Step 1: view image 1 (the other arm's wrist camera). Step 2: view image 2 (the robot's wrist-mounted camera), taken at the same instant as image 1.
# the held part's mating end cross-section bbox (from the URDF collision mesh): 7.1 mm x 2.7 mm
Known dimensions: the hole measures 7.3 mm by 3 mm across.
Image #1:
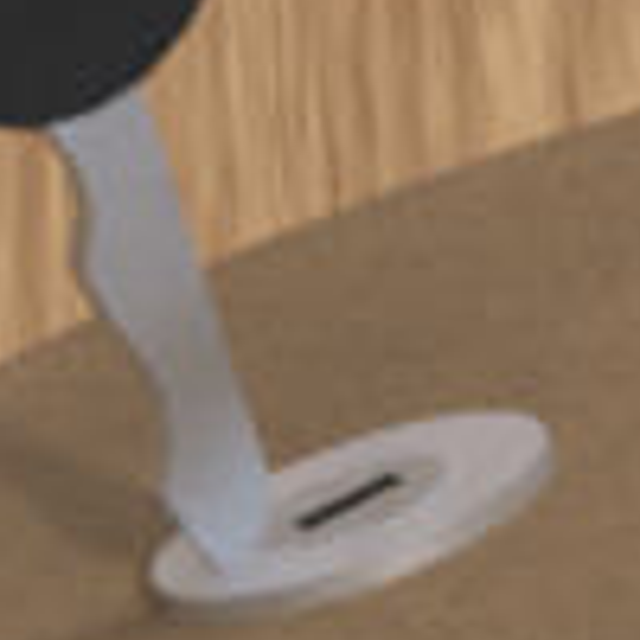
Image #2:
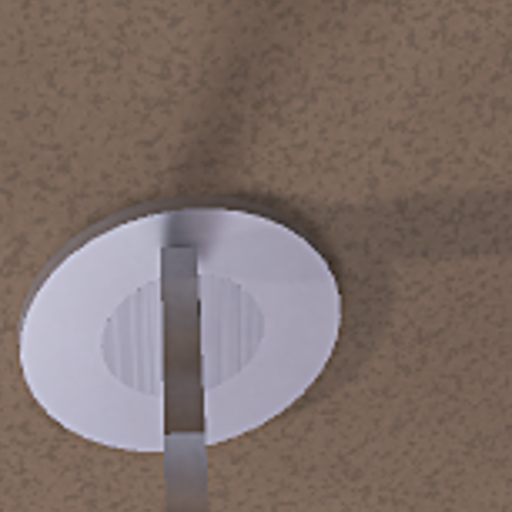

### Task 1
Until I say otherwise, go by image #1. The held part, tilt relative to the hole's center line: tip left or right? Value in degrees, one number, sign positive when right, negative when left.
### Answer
-3
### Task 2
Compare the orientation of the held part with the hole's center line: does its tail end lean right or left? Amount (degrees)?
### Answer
3° right
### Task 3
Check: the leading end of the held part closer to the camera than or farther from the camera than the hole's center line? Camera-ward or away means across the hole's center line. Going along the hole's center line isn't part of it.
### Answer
Closer
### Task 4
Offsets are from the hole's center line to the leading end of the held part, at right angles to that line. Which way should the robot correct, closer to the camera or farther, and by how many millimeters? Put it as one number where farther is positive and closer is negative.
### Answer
+3.0 mm
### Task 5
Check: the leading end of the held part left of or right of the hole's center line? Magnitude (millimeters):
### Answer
8.0 mm left
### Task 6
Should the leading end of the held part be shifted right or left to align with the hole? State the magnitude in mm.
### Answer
8.0 mm right
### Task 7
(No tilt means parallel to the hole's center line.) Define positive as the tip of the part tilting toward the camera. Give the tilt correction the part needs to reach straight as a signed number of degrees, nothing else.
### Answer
8
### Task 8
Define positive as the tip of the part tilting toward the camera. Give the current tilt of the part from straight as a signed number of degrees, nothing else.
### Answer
-8
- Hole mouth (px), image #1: [348, 502]
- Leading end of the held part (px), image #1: [229, 557]
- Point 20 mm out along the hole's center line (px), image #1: [234, 206]
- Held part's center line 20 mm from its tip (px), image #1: [133, 266]
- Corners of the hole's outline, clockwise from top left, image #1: [288, 525], [388, 474], [408, 480], [308, 531]
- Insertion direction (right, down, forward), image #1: [0.34, 0.91, 0.25]
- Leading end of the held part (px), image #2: [179, 257]
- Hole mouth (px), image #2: [182, 336]
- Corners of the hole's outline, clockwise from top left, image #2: [162, 304], [200, 299], [201, 367], [165, 372]
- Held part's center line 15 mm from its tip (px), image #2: [183, 399]
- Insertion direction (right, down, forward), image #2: [-0.16, -0.56, 0.81]
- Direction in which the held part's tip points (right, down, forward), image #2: [-0.02, -0.57, 0.82]
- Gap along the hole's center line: 0.4 mm
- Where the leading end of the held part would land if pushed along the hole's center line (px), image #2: [178, 255]
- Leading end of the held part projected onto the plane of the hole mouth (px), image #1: [231, 563]
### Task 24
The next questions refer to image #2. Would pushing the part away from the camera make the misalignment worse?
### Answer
No
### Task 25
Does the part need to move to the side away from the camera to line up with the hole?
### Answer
Yes
